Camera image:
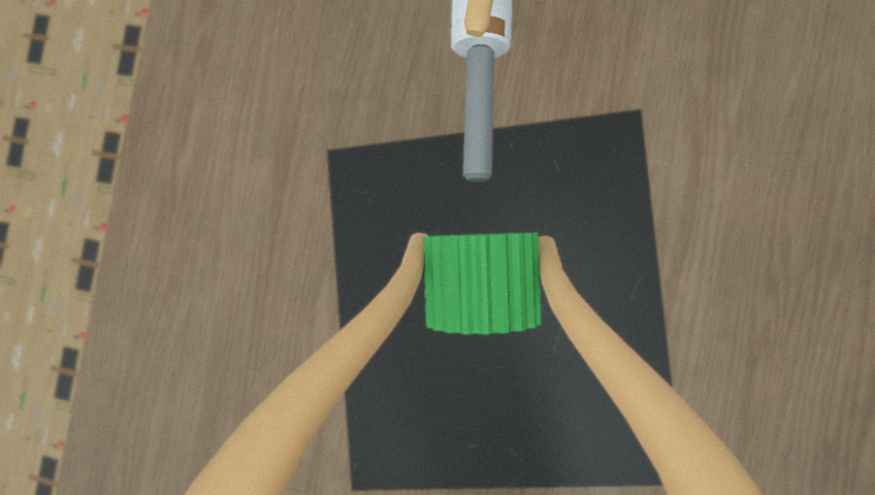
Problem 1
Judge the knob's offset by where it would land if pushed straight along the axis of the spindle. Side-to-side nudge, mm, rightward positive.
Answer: -1.0 mm
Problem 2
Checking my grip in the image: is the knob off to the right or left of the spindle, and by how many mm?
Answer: Right, 1.0 mm
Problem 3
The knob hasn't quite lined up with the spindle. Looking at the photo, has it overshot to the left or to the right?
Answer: It has overshot to the right.
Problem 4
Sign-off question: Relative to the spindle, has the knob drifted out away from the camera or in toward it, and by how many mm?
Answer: In toward the camera, 4.6 mm
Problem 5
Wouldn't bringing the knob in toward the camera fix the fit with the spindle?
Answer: No
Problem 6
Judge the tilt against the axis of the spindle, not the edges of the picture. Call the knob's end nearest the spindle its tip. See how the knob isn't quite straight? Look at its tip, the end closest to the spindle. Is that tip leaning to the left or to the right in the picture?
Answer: Left
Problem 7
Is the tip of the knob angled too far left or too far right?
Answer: Too far left
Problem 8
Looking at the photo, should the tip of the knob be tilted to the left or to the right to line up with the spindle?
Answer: To the right.
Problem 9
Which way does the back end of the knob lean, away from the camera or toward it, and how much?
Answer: Away from the camera, 6 degrees.
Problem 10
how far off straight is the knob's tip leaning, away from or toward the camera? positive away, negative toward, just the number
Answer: -6°
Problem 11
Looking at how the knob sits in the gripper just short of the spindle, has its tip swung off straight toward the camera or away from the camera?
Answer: Its tip has swung 6° toward the camera.
